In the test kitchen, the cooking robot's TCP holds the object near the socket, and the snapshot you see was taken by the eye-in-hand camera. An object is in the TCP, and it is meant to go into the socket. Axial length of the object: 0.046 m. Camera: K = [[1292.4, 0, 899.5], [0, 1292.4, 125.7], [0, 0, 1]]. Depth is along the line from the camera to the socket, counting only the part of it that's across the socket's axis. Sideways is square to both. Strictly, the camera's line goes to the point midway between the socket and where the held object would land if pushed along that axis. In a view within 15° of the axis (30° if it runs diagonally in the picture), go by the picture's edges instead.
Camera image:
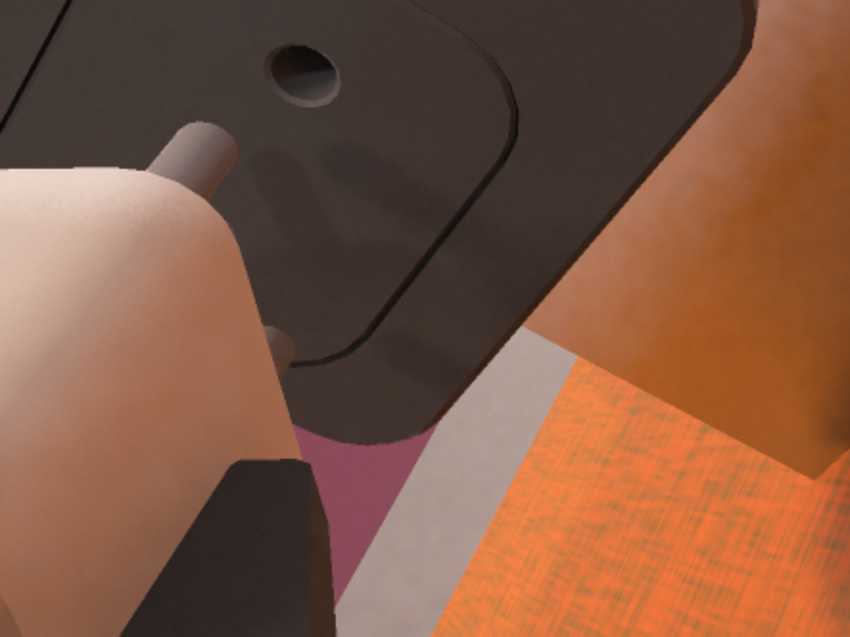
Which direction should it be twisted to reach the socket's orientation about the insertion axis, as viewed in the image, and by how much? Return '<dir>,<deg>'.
clockwise,38
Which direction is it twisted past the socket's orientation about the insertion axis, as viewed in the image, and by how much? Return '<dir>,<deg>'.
counterclockwise,38
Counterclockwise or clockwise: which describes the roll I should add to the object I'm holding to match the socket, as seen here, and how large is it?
Clockwise, 38°.
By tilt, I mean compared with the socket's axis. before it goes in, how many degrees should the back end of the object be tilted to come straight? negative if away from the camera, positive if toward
-2°
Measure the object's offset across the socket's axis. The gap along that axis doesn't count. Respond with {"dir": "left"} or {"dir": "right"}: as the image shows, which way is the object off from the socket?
{"dir": "right"}
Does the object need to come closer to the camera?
Yes.
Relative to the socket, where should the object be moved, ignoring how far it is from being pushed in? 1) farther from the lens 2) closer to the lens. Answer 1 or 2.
2
